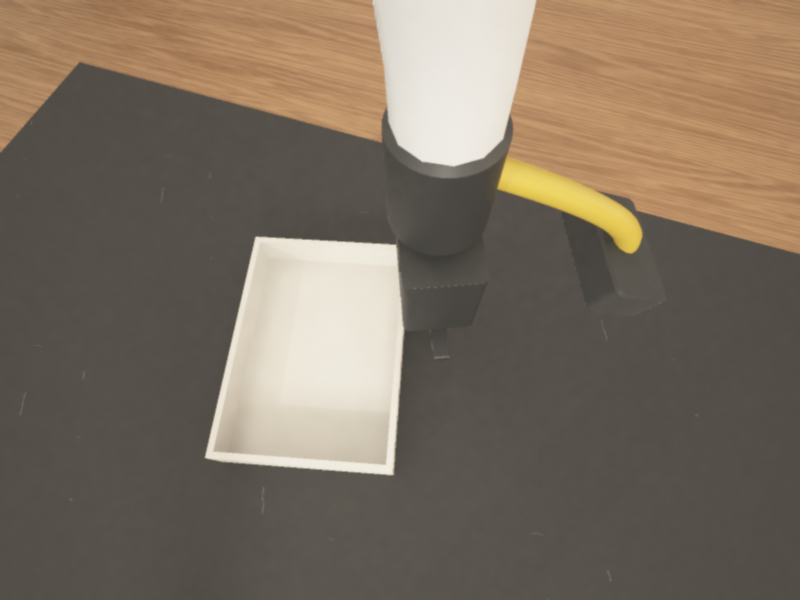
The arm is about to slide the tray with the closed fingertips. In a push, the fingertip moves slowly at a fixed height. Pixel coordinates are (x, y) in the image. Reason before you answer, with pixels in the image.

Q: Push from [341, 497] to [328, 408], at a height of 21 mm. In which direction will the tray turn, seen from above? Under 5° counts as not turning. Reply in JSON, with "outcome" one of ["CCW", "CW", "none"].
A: Center of mass: [321, 350]
The line of the push goes through the center of mass.
That leaves almost no lever to turn it.
Answer: {"outcome": "none"}
